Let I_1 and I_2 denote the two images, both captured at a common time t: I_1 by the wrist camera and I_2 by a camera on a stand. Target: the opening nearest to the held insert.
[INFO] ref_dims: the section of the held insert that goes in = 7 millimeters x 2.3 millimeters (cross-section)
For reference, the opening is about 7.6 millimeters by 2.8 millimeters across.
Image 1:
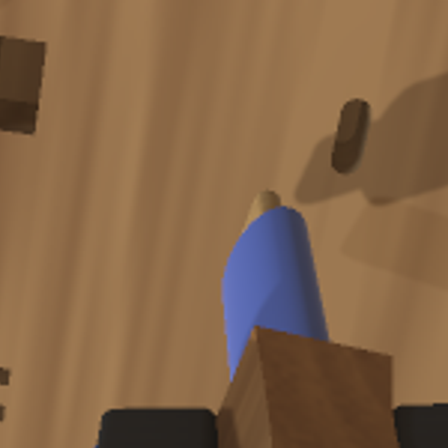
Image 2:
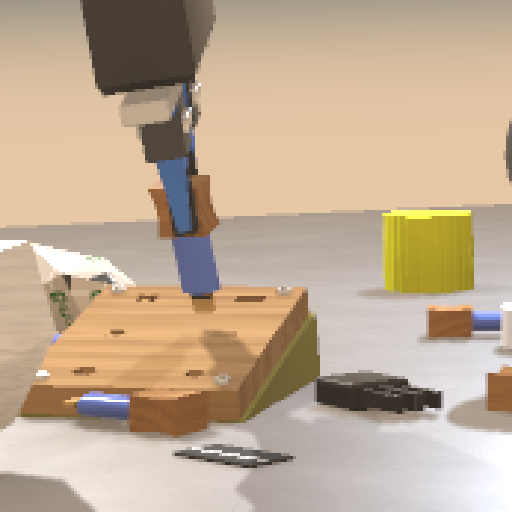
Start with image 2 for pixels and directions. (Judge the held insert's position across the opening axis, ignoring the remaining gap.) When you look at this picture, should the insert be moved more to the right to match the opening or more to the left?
right
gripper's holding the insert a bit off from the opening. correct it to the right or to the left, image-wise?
to the right
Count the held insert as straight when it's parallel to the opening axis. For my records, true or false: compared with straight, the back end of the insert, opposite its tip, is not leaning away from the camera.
True
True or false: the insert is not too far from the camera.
False
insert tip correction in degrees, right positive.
-6
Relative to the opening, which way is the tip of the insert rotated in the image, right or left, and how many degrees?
Right, 6 degrees
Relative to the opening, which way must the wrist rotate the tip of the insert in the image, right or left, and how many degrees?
Left, 6 degrees
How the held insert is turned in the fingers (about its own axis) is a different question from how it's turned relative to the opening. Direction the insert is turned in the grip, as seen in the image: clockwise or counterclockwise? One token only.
clockwise
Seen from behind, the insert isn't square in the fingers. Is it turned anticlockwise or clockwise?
clockwise
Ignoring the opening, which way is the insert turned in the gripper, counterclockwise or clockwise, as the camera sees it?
It's turned clockwise in the gripper.
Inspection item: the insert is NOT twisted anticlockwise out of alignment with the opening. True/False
True
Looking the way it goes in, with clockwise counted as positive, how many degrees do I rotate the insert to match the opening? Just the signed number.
-9
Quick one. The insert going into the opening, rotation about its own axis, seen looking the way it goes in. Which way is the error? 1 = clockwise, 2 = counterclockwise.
1
